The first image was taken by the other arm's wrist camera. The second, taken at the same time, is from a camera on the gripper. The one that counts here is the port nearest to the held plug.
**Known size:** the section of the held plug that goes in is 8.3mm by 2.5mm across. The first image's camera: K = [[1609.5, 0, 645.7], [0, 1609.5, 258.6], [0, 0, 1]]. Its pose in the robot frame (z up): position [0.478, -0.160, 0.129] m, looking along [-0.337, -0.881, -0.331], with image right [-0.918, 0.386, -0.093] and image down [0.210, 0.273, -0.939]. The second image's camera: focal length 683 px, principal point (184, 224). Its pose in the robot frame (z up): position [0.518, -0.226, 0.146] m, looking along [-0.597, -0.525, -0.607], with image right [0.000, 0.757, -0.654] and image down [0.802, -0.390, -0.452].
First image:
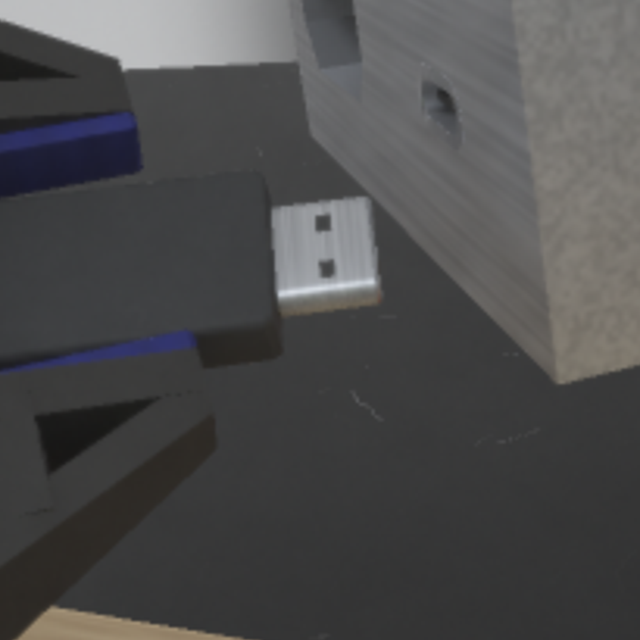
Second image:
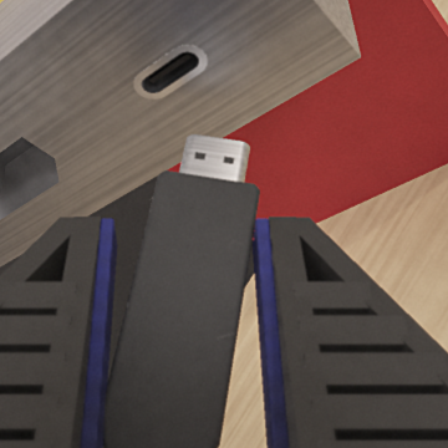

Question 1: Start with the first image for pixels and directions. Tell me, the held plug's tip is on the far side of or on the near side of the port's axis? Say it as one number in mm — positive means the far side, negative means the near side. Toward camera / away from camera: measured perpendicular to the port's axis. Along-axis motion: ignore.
+2.0
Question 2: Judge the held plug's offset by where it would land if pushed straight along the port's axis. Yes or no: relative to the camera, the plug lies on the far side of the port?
Yes
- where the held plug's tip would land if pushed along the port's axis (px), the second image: (217, 110)
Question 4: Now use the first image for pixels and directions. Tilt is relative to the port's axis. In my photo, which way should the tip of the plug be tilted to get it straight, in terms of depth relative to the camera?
Away from the camera
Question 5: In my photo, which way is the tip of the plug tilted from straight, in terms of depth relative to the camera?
Toward the camera
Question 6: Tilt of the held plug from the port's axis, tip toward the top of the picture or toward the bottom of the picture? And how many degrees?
down, 4°
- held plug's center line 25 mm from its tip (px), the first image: (0, 297)
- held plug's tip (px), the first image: (376, 248)
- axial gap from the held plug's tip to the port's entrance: 5.9 mm
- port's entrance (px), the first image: (439, 105)
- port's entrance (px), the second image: (169, 73)
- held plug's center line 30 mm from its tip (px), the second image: (173, 366)
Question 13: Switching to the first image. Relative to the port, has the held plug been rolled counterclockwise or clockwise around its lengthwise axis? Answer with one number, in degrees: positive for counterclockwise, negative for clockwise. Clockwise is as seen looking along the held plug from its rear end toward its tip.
-41
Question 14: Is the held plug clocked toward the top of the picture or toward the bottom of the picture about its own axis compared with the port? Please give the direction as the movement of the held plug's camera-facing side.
down
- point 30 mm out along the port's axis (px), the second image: (165, 273)
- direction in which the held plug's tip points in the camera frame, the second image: [0.19, -0.87, 0.46]
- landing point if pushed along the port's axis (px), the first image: (458, 231)
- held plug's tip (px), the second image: (218, 142)
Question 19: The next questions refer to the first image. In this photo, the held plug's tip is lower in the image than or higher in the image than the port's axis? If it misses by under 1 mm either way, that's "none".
lower
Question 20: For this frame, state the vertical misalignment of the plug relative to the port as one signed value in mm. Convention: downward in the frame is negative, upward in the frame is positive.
-8.8 mm
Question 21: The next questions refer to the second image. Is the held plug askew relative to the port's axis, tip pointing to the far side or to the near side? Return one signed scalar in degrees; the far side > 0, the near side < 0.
-8
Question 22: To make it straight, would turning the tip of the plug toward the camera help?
No
